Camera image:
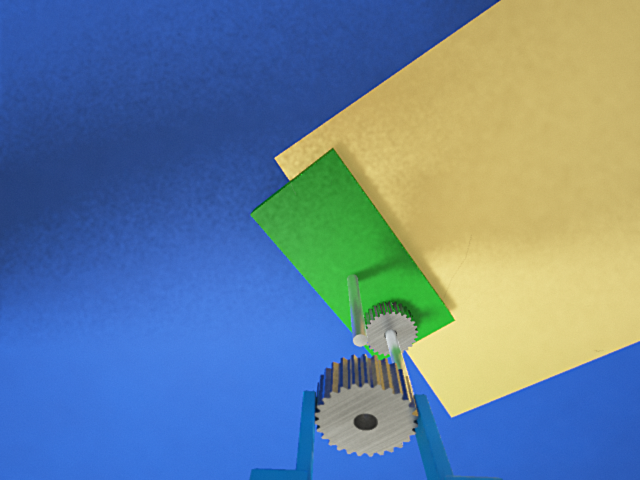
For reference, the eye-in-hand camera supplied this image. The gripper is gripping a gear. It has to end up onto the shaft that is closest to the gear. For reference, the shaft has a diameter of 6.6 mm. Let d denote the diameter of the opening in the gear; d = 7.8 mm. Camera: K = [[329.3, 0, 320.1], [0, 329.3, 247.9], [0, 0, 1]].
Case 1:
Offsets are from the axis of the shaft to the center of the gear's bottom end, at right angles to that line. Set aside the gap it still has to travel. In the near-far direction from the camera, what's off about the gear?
It's too near the camera.
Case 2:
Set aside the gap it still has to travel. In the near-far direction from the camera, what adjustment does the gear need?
Move it farther from the camera.
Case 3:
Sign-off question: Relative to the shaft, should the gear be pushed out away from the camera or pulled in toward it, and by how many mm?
Out away from the camera, 4.1 mm
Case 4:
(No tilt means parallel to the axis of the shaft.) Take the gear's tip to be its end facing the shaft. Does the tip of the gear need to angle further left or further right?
Further left
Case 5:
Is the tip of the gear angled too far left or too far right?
Too far right
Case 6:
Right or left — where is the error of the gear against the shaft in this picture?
Left
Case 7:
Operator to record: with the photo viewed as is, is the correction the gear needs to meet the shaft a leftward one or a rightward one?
Rightward
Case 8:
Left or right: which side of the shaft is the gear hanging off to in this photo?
left
